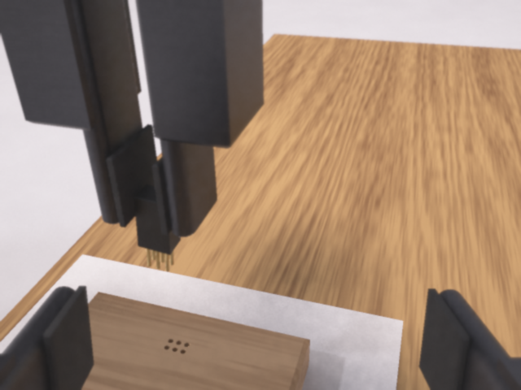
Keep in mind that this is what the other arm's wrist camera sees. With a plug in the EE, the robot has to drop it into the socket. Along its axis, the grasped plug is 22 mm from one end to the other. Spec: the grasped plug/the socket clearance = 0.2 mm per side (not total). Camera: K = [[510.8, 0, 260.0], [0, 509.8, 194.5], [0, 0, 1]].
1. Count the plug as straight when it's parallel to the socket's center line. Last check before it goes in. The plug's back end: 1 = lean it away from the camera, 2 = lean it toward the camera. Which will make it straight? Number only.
1

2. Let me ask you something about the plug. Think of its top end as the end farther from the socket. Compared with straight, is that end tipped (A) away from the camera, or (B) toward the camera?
B

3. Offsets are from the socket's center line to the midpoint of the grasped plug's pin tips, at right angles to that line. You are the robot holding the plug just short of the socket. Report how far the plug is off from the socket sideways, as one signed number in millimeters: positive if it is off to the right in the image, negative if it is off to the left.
-0.8 mm

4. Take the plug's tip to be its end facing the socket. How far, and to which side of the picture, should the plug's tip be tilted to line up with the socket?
5° to the right

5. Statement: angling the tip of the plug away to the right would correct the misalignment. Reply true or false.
true

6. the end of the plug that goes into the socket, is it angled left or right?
left
